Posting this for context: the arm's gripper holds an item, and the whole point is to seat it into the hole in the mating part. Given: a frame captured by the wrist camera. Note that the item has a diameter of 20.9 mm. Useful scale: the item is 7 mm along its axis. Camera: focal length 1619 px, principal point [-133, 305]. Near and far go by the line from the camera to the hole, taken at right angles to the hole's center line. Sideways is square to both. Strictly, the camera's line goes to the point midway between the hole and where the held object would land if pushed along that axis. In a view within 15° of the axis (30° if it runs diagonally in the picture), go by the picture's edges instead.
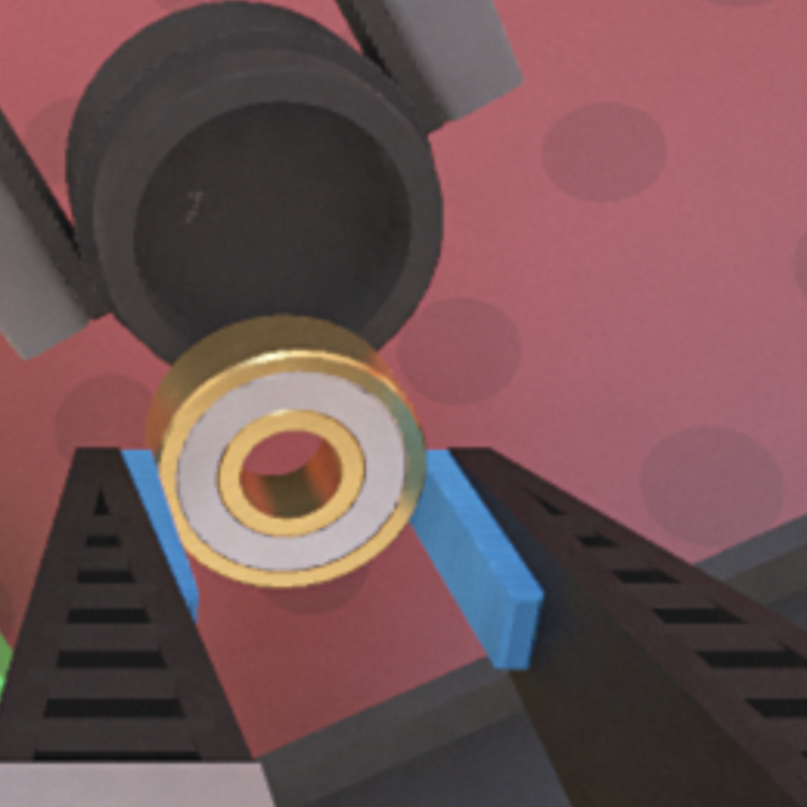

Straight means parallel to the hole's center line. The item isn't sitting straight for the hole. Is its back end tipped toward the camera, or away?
Away

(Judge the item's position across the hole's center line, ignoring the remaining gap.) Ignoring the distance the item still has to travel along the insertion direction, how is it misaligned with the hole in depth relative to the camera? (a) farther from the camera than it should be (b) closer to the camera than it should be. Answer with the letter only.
a

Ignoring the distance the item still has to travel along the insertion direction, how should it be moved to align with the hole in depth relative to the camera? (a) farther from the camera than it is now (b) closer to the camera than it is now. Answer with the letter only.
b

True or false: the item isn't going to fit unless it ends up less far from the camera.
True
